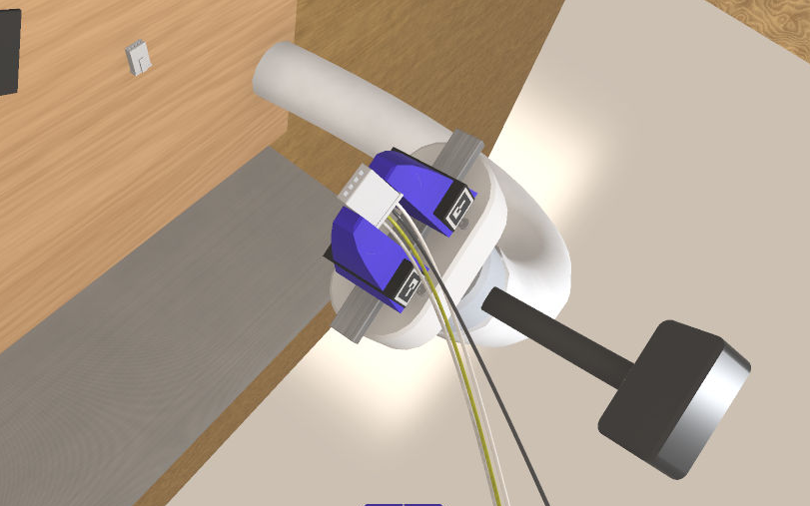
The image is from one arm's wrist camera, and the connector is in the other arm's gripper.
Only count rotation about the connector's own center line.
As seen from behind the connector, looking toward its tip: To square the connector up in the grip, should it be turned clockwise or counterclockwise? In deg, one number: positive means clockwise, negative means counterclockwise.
7
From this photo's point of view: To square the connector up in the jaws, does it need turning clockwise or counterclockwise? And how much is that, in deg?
7° counterclockwise
